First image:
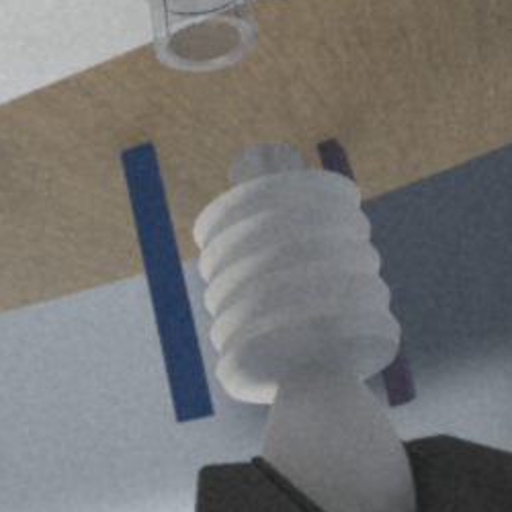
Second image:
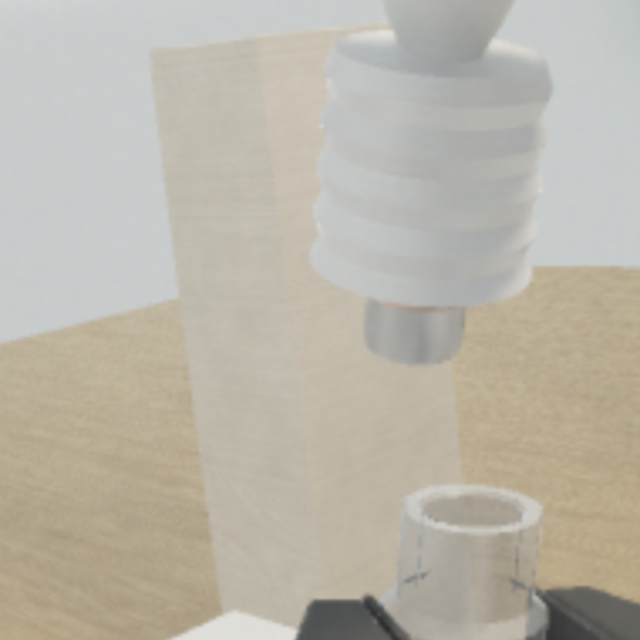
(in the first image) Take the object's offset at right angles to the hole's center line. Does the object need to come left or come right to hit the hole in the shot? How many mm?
Left, 5 mm

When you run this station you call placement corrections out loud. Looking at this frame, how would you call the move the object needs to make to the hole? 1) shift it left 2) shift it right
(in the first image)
1

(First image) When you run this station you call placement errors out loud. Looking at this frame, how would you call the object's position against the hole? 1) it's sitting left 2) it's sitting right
2

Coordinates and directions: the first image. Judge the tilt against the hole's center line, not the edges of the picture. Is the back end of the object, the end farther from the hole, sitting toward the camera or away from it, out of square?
Toward the camera

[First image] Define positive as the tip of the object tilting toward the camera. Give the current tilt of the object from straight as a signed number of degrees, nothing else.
-11

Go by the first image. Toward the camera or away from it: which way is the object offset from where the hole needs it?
Away

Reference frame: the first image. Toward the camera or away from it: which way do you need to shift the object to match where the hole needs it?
Toward

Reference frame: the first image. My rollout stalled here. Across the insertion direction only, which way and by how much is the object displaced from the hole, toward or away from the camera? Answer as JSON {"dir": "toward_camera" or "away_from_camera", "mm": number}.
{"dir": "away_from_camera", "mm": 4}

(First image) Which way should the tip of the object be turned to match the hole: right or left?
Right
